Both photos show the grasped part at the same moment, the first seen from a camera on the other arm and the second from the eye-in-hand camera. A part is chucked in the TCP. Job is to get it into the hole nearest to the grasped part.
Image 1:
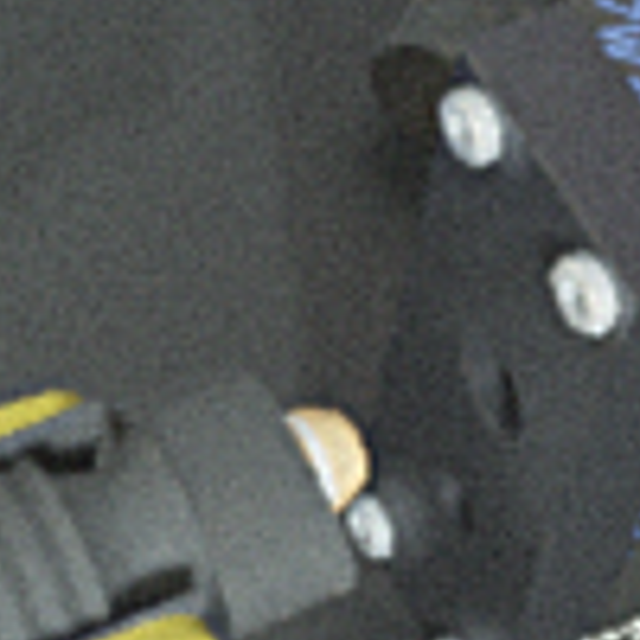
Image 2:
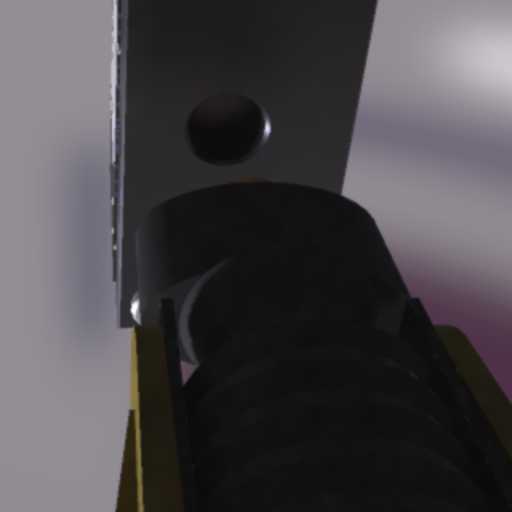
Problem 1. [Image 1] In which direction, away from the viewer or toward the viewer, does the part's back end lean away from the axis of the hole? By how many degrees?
toward, 1°
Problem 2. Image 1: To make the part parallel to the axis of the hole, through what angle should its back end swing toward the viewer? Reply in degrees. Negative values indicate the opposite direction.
-1
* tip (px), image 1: [346, 447]
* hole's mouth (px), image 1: [491, 387]
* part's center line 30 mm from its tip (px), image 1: [66, 564]
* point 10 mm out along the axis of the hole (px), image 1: [402, 424]
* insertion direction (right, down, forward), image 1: [0.91, -0.34, 0.26]
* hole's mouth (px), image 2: [227, 130]
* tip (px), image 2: [247, 201]
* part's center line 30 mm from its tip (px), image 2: [303, 415]
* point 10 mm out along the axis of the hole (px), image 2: [239, 171]
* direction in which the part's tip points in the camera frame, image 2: [-0.01, -0.50, 0.86]
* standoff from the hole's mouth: 16 mm
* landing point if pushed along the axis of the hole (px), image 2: [227, 130]
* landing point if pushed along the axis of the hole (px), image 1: [491, 387]
